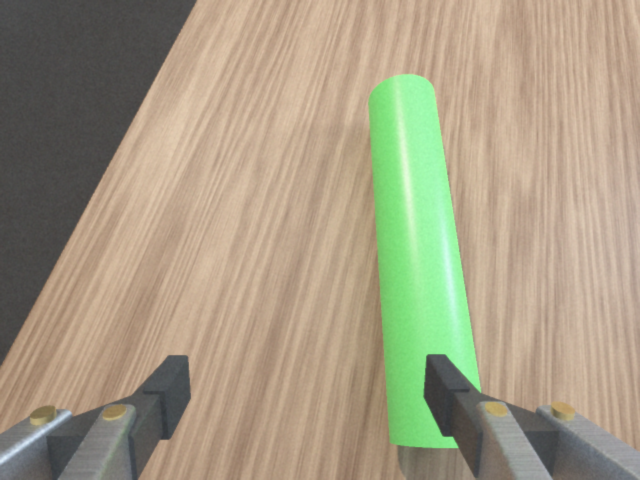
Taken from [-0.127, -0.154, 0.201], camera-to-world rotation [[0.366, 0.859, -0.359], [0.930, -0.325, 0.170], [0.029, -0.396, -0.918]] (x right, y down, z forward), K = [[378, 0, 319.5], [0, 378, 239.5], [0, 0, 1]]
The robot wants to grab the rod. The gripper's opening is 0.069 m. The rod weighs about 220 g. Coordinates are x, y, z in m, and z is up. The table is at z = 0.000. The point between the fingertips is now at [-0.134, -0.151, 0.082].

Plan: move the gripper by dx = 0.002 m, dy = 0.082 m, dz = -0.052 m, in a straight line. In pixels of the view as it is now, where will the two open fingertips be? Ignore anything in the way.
[402, 318] and [551, 318]

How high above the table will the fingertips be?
0.030 m

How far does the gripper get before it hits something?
About 0.093 m
